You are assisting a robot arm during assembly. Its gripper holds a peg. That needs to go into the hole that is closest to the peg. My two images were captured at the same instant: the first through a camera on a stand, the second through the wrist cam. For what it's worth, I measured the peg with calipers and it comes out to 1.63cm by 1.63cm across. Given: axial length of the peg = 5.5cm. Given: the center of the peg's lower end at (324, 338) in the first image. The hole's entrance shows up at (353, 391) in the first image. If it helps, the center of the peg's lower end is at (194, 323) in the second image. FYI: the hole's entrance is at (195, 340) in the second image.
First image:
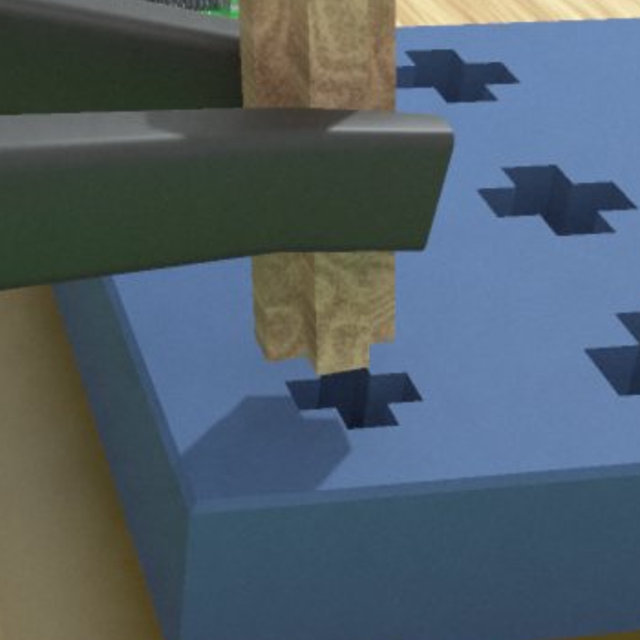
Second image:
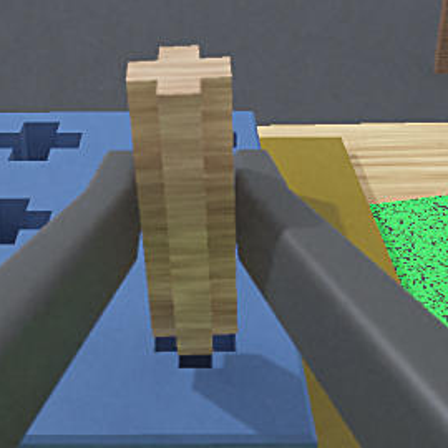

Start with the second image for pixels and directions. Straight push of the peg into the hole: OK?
Not yet. Swing the peg's upper end 3° right and 7° away from the camera, pivoting on its leading end. Shift the peg 4.9 mm away from the camera. Then guide it straight in.
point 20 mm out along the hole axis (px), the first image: (373, 255)
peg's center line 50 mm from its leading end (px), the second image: (180, 97)
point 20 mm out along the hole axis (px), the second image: (195, 258)
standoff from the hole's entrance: 8.3 mm
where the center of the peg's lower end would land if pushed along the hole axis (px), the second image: (194, 356)
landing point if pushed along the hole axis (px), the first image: (317, 393)
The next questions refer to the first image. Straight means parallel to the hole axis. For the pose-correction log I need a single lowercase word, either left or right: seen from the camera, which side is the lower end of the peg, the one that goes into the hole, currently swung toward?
right
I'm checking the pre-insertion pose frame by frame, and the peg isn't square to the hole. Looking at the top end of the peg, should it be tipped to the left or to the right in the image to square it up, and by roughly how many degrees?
To the right, about 7°
